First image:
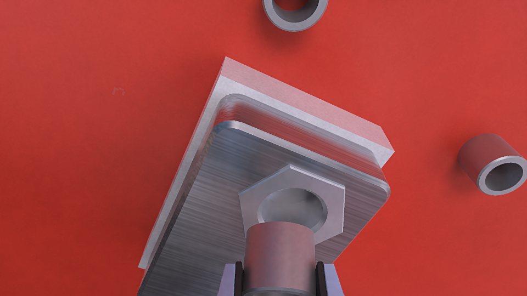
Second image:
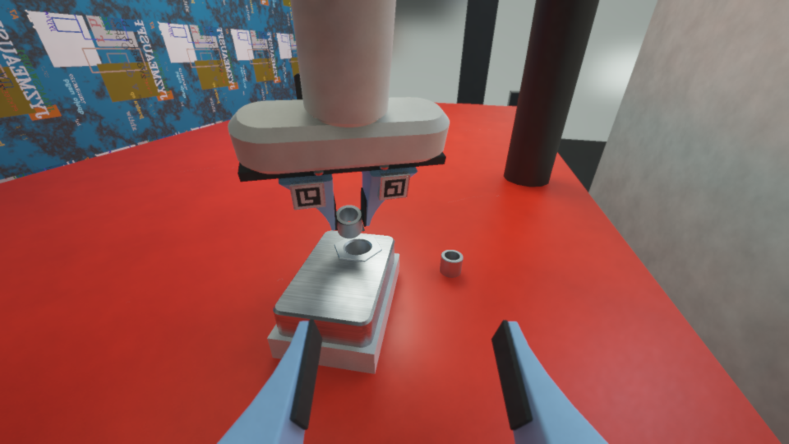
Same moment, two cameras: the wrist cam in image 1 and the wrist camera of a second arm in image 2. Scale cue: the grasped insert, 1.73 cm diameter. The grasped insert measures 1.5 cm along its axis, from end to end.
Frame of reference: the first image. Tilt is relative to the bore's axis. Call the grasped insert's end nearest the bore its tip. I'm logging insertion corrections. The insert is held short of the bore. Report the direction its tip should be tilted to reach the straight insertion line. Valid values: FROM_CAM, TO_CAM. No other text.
FROM_CAM
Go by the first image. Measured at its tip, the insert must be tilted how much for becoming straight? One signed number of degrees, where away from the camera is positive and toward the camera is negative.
+22°
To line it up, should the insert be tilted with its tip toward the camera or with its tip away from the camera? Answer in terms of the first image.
Tilt it 22° with its tip away from the camera.
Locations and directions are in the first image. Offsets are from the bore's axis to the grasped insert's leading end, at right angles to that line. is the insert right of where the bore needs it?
no
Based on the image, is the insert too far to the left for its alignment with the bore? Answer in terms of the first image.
Yes
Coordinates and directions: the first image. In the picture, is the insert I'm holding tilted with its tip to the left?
No
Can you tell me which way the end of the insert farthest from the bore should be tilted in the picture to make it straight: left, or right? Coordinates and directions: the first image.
Right
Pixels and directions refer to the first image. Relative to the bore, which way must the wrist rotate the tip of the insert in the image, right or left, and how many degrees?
Left, 5 degrees
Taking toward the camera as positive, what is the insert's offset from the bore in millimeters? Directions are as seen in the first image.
5 mm
